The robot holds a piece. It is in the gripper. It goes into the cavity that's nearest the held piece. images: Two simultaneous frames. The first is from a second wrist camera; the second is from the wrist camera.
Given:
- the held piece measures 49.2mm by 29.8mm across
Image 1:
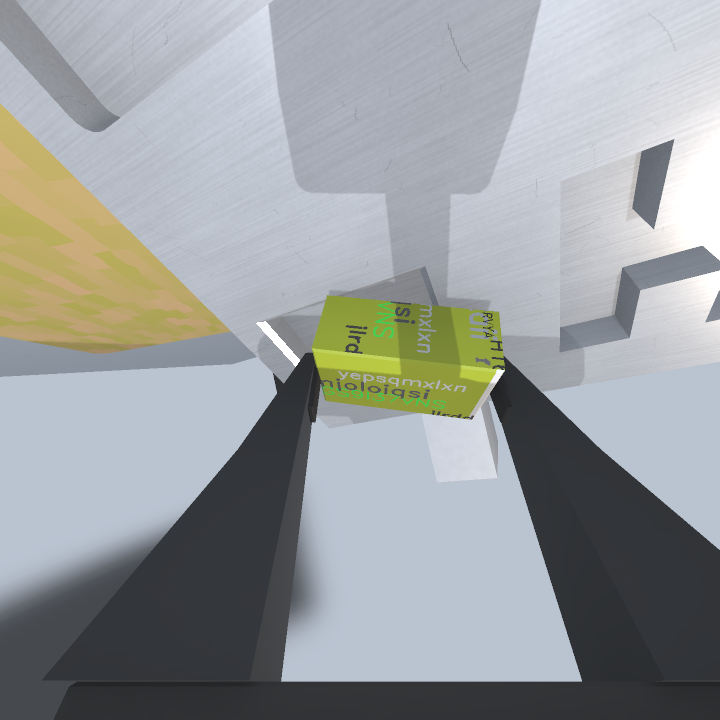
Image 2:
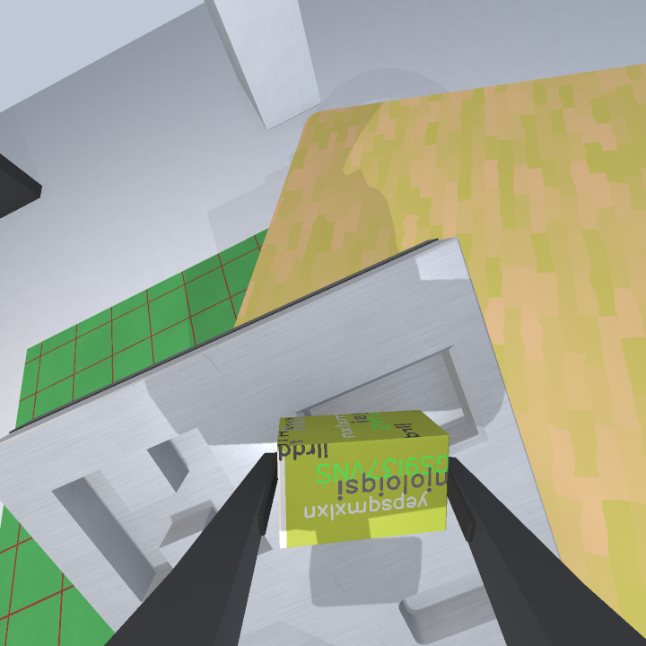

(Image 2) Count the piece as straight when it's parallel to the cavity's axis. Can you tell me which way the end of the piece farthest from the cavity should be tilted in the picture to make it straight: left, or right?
Left
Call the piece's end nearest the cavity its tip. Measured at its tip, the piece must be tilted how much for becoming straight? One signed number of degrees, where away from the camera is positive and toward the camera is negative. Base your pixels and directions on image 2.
-5.4°
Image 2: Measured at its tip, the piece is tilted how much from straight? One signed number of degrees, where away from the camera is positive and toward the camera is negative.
+5.4°
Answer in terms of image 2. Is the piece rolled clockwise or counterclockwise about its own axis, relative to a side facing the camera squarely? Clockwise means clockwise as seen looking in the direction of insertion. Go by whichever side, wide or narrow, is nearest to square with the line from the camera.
Clockwise
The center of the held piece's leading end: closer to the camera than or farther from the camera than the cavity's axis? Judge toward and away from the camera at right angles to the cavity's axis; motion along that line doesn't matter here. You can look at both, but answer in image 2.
Farther
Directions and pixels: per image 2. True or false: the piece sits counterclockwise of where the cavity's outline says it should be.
False.
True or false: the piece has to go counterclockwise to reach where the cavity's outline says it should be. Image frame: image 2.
True.
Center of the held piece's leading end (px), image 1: [406, 334]
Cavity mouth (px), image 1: [359, 340]
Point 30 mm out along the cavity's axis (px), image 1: [350, 412]
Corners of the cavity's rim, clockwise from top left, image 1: [264, 325], [420, 274], [449, 355], [317, 385]
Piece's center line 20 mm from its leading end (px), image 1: [400, 387]
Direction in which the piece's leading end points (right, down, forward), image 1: [0.15, -0.83, 0.53]
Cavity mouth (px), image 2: [394, 426]
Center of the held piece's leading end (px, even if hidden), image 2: [351, 453]
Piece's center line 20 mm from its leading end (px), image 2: [366, 490]
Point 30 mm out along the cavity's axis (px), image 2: [425, 489]
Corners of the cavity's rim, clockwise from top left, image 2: [302, 415], [451, 351], [482, 437], [343, 493]
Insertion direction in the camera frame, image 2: [-0.04, -0.22, 0.97]
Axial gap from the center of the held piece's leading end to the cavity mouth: 3.9 mm
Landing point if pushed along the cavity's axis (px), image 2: [350, 446]
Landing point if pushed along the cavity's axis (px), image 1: [406, 326]
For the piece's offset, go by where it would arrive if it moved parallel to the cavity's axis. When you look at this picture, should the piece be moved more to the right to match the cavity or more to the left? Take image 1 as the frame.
left
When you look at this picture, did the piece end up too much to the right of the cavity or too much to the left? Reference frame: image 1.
right
